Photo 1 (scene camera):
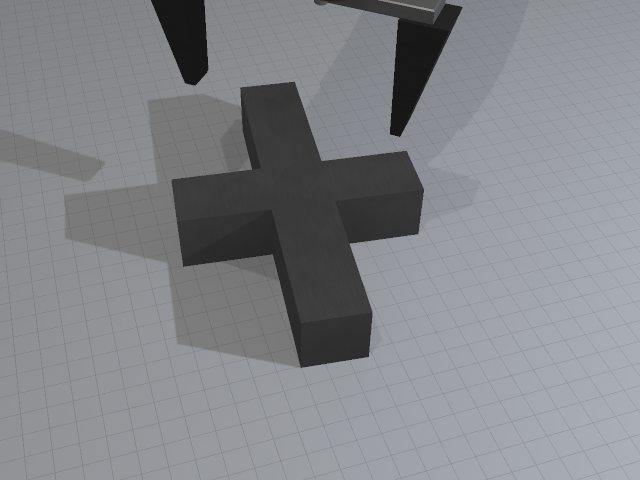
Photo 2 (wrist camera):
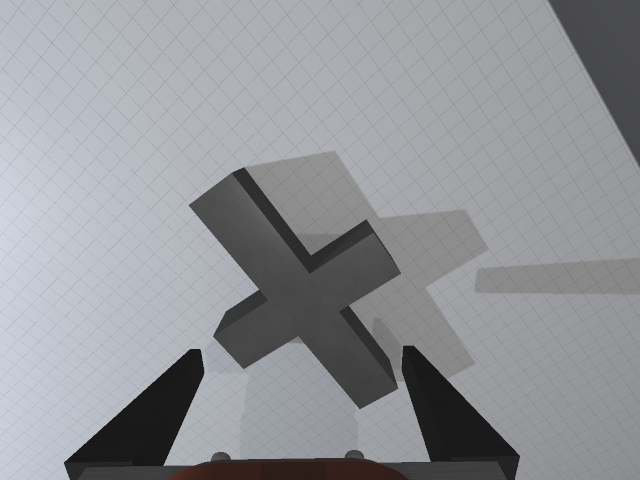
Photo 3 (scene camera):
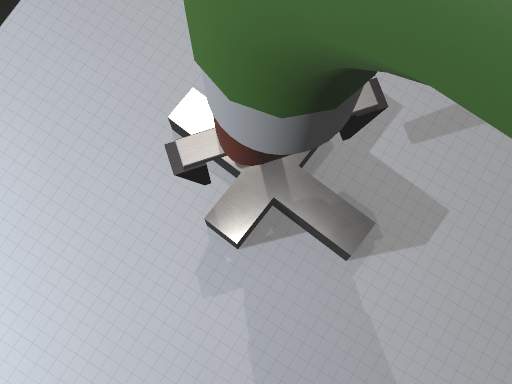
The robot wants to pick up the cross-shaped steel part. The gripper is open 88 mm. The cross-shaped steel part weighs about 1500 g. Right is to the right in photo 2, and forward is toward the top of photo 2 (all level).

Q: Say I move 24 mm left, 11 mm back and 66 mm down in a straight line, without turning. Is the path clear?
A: No
